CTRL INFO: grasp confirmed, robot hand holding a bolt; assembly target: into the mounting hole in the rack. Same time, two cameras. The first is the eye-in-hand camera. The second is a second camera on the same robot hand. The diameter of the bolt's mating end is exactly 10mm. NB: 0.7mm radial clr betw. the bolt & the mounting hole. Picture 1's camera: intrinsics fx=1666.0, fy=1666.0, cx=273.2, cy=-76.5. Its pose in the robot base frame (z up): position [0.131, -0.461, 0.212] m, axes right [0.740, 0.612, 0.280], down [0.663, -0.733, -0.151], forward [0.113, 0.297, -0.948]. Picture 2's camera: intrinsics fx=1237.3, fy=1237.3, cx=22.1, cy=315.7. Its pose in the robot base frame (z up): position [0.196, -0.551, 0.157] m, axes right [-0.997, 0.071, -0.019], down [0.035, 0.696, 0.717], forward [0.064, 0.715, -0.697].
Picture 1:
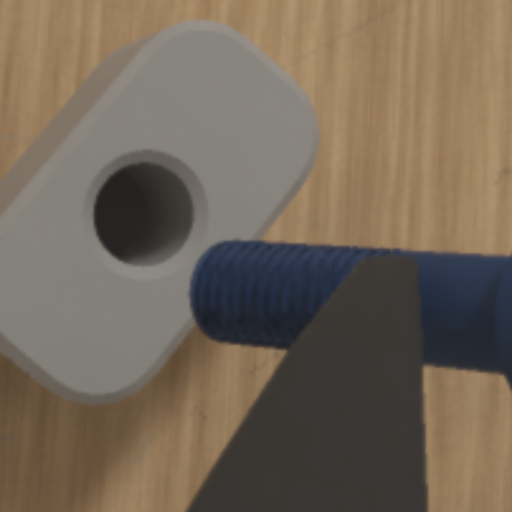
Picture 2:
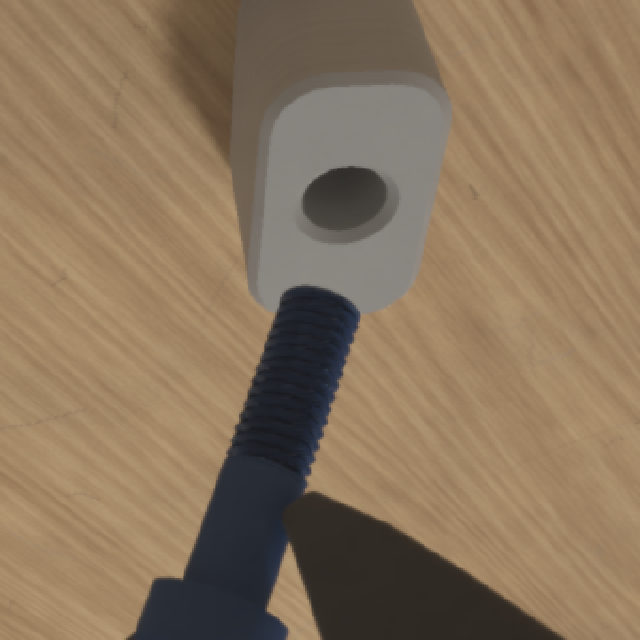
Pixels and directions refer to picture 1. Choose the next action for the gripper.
Swing the bolt's rear end 29° left, pivoting on its leading end. Shift the bolt 3.1 mm left and 7.0 mm up in the image. Then guide it straight in.
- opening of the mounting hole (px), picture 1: [146, 214]
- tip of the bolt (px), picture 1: [223, 290]
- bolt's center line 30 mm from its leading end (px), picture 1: [466, 311]
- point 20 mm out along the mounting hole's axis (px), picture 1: [188, 217]
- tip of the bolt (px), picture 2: [321, 305]
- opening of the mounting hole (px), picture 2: [345, 205]
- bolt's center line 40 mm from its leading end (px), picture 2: [216, 615]
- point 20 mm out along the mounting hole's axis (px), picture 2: [372, 311]
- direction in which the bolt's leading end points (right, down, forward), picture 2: [0.38, -0.85, 0.38]
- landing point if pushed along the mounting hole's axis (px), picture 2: [296, 188]
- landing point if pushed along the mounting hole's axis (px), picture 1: [173, 279]
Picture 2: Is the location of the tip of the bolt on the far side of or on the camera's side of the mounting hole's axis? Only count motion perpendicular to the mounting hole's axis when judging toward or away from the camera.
camera's side
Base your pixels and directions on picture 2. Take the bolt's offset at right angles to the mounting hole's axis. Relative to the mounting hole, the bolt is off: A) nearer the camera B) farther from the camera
A
